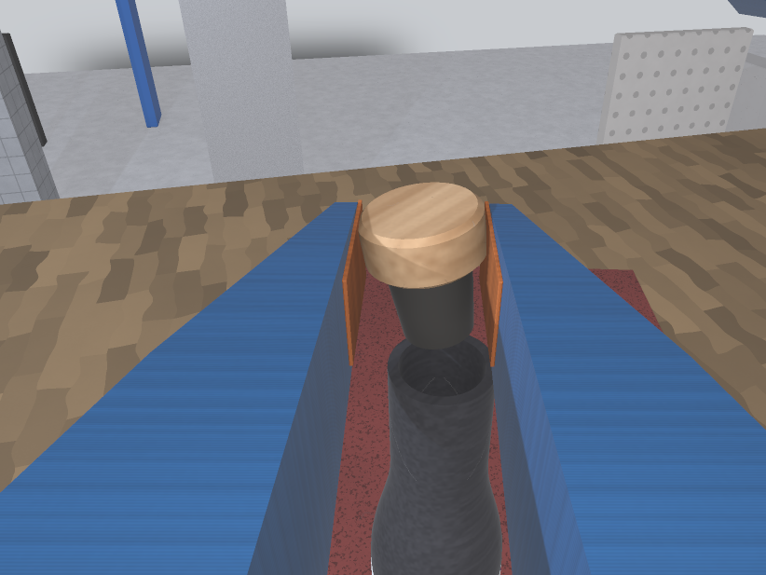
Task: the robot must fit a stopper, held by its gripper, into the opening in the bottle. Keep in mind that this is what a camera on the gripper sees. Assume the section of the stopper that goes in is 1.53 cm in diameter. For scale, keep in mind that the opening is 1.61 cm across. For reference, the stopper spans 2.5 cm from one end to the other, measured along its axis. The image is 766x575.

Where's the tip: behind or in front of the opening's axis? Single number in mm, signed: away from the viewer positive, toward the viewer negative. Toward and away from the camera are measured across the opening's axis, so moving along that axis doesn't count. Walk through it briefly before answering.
Tip at [438, 325], opening at [442, 364]
Gap along the axis ≈ 4.2 mm
Pushed straight in, it lands at [438, 342]
Its miss has a component of 21.6 px away from the viewer
Scale that way ≈ 3.58 px/mm
Offset = 21.6 / 3.58 = 6.0 mm
So: 6.0
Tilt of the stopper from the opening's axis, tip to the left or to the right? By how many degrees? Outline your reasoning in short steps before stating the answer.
Tip at [438, 325]
20 mm back along its center line: [423, 234]
If it were straight, that would be at [440, 232]
The difference has a component of 17.4 px to the left
At about 5.9 px/mm, that's 17.4 / 5.9 = 2.9 mm
Its rear end leans asin(2.9 / 20) = 8° that way, so its tip points to the right
So: 8 deg right
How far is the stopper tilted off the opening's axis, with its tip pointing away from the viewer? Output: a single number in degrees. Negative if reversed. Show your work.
If it were straight, the stopper would be seen about 51° from end-on
It's seen about 51° from end-on
Its rear end leans 51 - 51 = 0°
So: 0
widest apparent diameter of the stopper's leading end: 71 px
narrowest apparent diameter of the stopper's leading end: 45 px
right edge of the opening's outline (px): [486, 365]
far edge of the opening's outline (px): [442, 336]
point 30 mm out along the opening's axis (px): [446, 219]
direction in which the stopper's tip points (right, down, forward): [0.13, 0.84, 0.53]
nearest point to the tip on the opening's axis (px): [442, 346]
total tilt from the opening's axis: 9 deg
